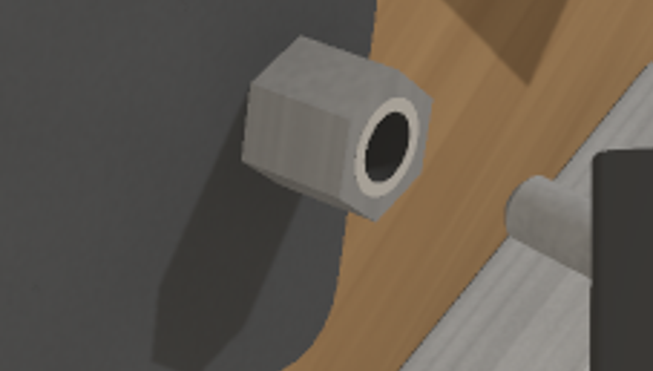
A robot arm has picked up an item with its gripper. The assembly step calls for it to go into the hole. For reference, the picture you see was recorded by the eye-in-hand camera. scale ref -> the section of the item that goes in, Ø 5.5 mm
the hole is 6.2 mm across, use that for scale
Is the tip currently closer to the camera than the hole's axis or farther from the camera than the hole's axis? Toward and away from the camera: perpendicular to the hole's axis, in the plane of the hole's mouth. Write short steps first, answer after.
Tip at x=519, y=203, hole at x=387, y=147
Gap along the axis ≈ 12.6 mm
Pushed straight in, it lands at x=391, y=155
Its miss has a component of 7.1 px farther from the camera
Scale that way ≈ 6.45 px/mm
Offset = 7.1 / 6.45 = 1.1 mm
Final answer: farther

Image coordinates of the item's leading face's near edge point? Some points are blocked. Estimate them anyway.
x=508, y=198

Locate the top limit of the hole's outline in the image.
x=400, y=112

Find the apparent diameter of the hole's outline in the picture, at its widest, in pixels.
75 px

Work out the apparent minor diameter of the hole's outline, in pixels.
40 px

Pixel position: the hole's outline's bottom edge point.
x=374, y=182

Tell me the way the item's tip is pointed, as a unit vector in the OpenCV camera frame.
[-0.80, -0.42, 0.42]

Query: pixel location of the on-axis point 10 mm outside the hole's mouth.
x=488, y=184
